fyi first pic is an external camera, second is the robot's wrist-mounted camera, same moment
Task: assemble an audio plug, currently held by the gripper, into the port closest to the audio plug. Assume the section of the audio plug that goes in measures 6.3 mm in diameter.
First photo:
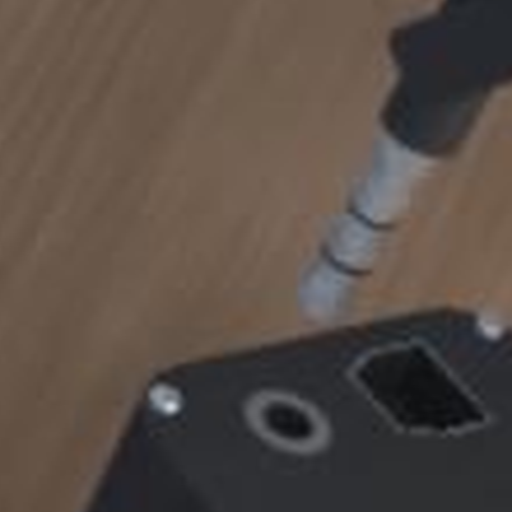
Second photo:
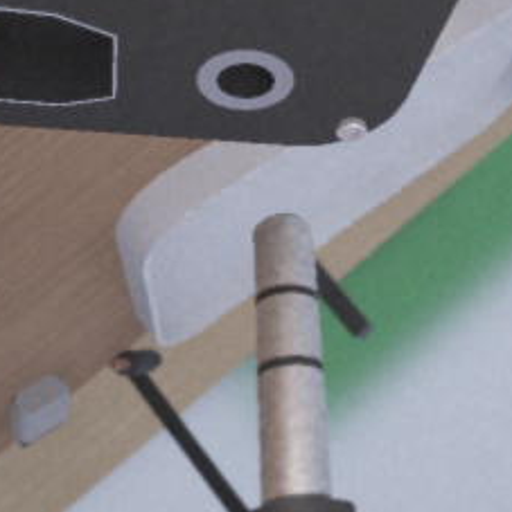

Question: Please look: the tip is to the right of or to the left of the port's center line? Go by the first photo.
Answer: left

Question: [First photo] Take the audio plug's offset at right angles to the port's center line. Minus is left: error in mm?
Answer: -3 mm
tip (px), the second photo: (282, 223)
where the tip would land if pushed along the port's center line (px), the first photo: (260, 421)
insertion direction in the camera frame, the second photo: [-0.12, -0.86, 0.50]
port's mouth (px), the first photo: (287, 422)
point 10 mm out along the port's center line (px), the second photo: (248, 151)

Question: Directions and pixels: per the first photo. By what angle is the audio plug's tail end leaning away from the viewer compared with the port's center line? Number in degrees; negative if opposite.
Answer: -1.1

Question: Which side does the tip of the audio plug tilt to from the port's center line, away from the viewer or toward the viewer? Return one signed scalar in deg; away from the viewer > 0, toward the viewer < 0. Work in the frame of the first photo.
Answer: +1.1
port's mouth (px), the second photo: (245, 81)
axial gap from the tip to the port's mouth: 18 mm
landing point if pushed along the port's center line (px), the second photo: (274, 89)

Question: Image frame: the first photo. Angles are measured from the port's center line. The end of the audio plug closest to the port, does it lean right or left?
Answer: It leans left.
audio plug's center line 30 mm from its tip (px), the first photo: (420, 129)
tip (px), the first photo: (315, 310)
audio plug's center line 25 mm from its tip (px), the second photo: (294, 455)

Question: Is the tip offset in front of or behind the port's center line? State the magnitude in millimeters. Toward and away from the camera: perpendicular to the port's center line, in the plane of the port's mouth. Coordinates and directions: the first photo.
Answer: in front, 2 mm

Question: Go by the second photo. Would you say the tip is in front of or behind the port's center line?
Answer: behind

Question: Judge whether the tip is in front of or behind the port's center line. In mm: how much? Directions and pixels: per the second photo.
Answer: behind, 2 mm
